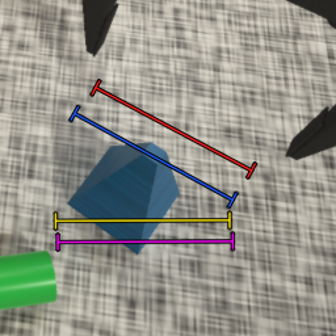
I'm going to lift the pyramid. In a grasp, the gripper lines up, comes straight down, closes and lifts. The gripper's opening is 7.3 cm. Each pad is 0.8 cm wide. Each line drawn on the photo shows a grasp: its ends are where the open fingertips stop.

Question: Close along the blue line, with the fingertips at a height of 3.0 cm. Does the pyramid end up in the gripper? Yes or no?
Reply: Yes
